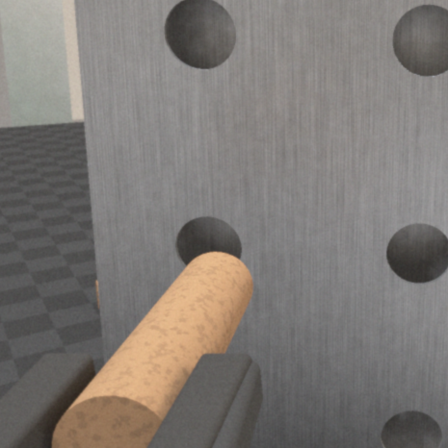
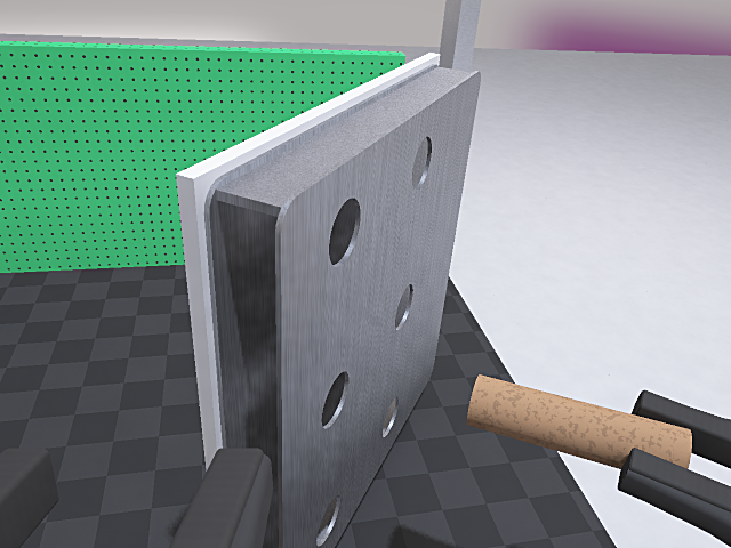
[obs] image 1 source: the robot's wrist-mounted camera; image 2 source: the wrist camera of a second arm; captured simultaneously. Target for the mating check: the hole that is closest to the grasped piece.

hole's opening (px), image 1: x=208, y=248
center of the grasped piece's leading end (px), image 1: x=217, y=286
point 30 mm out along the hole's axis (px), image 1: x=179, y=284
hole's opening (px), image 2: x=335, y=399
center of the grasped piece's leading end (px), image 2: x=473, y=399
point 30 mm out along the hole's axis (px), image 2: x=409, y=427
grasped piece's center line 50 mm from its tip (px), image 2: x=617, y=439
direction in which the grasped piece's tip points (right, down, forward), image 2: [-0.93, -0.20, 0.32]
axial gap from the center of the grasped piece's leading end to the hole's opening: 48 mm
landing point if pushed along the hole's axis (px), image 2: x=355, y=358
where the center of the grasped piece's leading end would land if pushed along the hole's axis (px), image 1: x=256, y=226
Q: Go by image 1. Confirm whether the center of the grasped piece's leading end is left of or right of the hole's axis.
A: right
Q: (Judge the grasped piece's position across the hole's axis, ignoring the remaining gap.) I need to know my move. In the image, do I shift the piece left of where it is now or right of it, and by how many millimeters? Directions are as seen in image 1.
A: Left of it, 17 mm
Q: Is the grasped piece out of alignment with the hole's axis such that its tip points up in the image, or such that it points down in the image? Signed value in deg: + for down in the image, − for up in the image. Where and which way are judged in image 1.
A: 3
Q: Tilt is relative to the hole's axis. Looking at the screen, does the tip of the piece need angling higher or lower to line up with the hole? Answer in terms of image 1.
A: Higher
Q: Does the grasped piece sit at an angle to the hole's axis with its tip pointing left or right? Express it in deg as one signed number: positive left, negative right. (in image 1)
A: 2
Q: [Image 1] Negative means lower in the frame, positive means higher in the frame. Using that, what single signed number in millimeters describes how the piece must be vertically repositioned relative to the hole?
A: -8 mm
